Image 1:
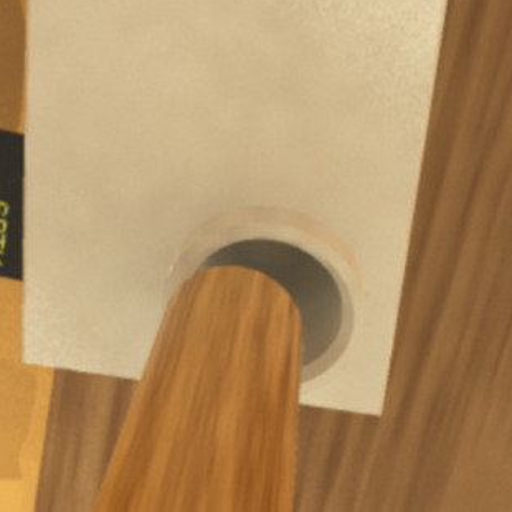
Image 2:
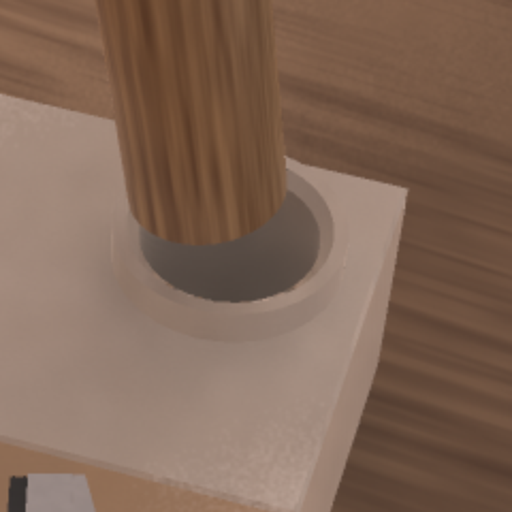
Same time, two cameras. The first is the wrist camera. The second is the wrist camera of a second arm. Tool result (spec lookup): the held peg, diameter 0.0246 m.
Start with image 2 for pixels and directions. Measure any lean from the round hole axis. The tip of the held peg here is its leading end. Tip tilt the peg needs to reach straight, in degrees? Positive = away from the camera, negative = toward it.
+2°
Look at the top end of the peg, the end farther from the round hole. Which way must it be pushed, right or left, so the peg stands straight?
Right
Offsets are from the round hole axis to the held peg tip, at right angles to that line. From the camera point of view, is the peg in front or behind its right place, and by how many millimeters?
In front, 4.0 mm
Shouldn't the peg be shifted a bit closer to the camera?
No
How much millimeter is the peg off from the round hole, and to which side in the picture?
4.0 mm to the left
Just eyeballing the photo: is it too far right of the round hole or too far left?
It's too far left.
